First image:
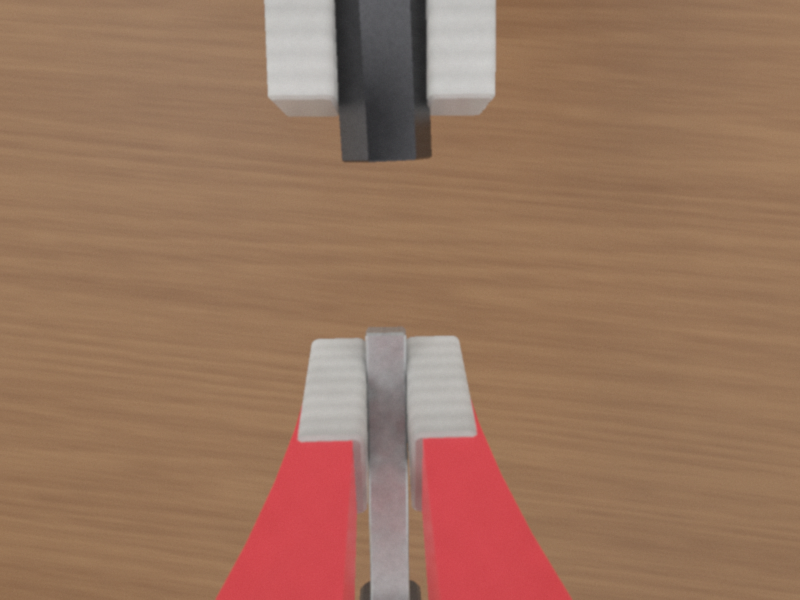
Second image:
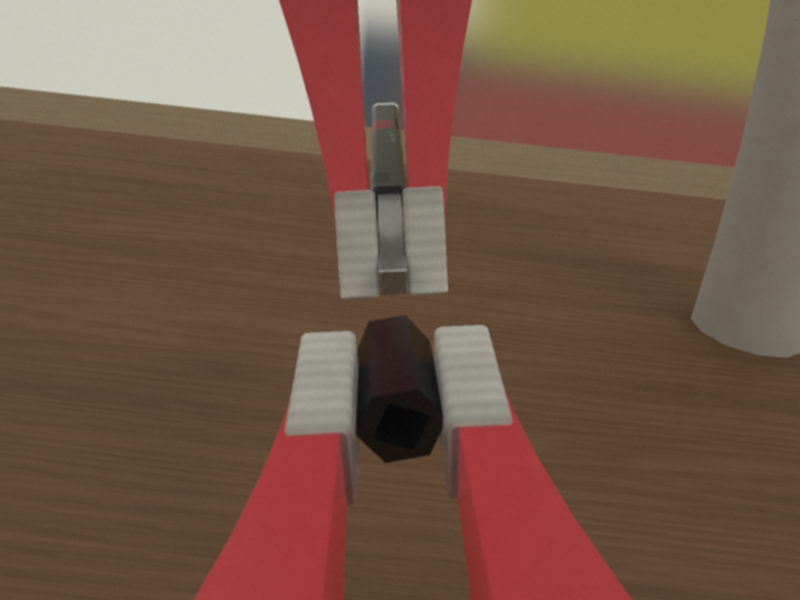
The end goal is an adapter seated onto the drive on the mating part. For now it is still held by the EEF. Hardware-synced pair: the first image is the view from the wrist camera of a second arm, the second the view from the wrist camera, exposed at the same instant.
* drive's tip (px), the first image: (385, 329)
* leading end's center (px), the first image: (387, 160)
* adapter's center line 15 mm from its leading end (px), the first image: (382, 55)
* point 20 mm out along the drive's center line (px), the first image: (383, 202)
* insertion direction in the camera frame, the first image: [0.01, 0.99, 0.12]
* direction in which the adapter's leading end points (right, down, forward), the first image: [0.04, 0.97, 0.24]
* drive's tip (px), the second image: (393, 282)
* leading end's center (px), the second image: (392, 346)
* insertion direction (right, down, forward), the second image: [-0.04, -0.51, 0.86]
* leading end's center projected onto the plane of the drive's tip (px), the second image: (390, 276)
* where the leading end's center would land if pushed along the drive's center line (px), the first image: (390, 331)
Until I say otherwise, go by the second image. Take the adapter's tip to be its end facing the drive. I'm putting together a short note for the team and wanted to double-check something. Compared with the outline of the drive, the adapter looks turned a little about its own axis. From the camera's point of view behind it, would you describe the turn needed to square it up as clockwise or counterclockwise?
Counterclockwise
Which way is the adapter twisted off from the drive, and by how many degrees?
Clockwise, 23°
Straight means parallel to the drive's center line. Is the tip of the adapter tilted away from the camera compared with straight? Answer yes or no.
yes
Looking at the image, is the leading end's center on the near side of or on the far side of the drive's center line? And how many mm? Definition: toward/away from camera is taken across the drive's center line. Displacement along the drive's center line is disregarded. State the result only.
near side, 2 mm
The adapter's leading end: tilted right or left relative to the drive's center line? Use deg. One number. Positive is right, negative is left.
-2
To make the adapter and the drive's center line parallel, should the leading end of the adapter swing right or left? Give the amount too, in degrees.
right, 2 degrees
